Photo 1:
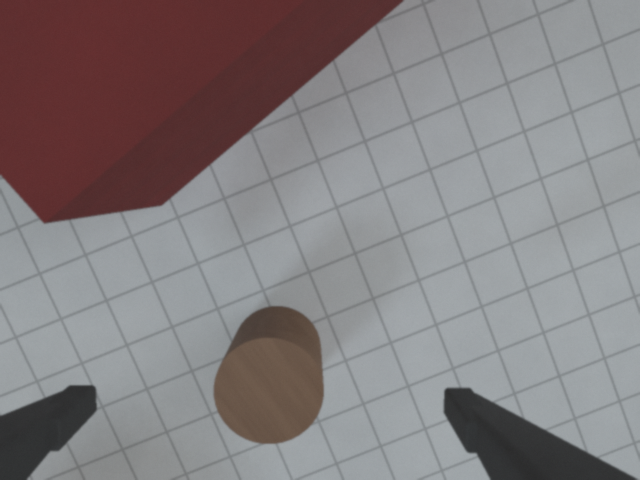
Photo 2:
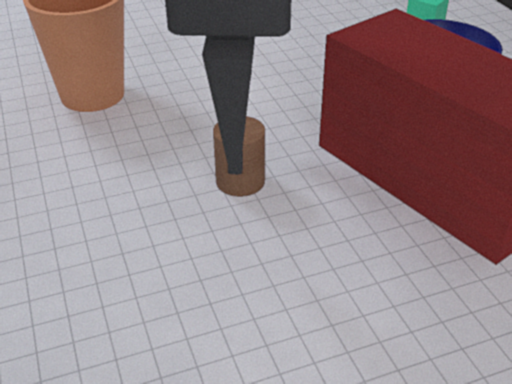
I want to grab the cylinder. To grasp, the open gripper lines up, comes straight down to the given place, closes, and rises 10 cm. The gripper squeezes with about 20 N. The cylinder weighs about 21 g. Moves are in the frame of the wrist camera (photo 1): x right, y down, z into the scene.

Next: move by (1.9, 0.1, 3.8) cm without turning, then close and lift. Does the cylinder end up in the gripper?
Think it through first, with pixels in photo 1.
Open fingertips: (196, 368) and (470, 370)
Their height above the table: 1.3 cm
Way in: clear.
The fingers overlap it by 2.8 cm from their tips.
Width at the pads: 3.2 cm
Once gripped, the pads press on it about 5° from head-on.
Weight: about 21 g
Center of mass: (273, 367), 0.3 cm horizontally from the middle of where it's gripped
The pads can hold that.
Answer: Yes
